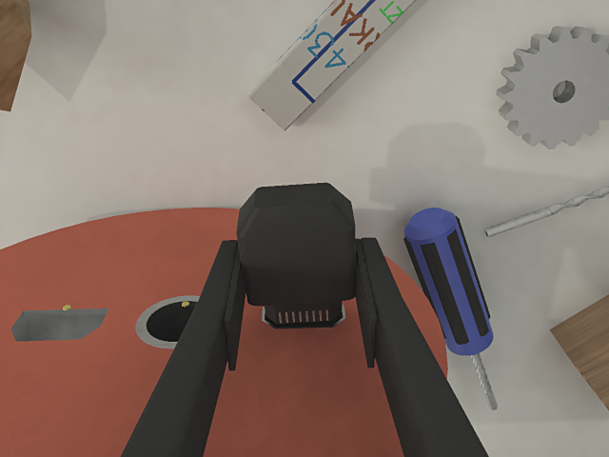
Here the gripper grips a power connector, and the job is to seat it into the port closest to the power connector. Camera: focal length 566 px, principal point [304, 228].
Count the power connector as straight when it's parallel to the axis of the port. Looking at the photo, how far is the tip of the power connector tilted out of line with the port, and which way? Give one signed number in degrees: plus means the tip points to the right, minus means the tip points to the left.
3°
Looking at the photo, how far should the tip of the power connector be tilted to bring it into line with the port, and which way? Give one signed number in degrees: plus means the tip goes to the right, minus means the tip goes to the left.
-3°
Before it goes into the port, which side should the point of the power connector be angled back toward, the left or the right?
It should be angled back toward the left.
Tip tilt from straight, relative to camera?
8° away from the camera.
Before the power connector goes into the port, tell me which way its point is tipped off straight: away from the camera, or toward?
Away
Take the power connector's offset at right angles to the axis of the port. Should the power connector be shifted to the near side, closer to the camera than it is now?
No
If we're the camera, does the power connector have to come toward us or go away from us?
away from us
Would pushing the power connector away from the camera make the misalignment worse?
No
